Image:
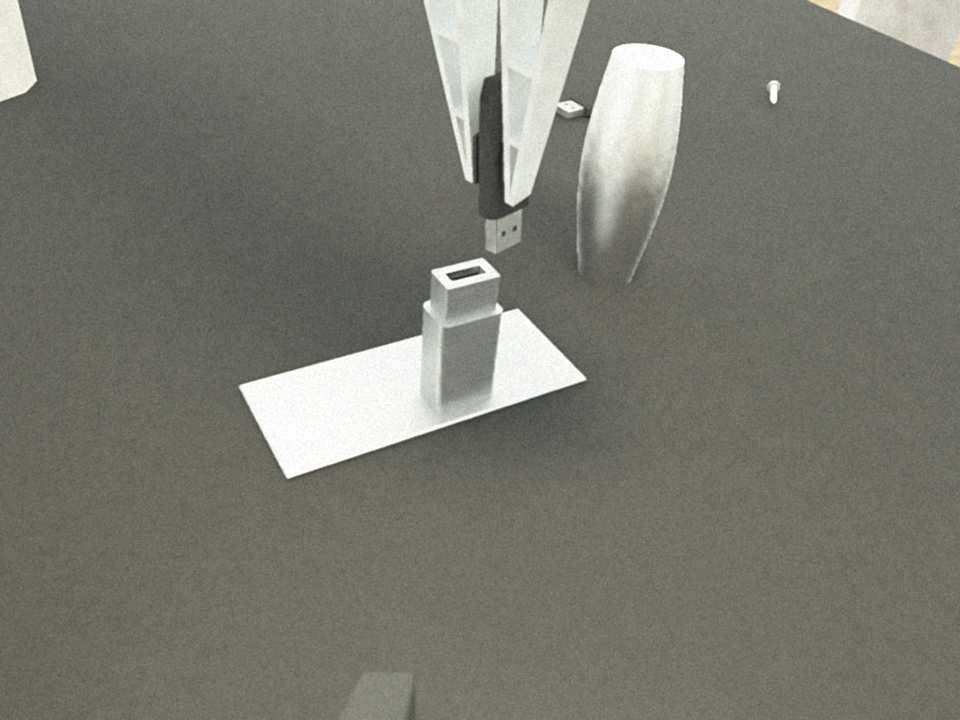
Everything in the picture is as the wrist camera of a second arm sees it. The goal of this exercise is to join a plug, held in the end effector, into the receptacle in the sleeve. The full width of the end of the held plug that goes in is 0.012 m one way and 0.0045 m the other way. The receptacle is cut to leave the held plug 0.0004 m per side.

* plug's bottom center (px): (503, 245)
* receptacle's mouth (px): (465, 273)
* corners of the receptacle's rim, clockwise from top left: (443, 273), (479, 264), (487, 273), (451, 282)
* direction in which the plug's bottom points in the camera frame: [0.00, 0.84, 0.55]
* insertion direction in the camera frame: [-0.08, 0.78, 0.62]
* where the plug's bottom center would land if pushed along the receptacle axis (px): (501, 265)
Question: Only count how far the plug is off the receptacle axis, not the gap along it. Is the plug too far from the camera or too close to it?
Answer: Too far from the camera, by 6.6 mm.
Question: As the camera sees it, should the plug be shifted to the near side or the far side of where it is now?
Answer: the near side
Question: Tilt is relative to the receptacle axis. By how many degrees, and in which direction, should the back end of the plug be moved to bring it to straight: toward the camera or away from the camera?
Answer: 5°, toward the camera
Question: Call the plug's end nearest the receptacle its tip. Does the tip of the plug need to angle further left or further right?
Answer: Further left
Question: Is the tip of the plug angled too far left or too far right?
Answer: Too far right
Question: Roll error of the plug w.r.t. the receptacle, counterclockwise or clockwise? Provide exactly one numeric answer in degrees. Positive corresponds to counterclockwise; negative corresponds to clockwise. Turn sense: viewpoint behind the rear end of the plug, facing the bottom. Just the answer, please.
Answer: 18
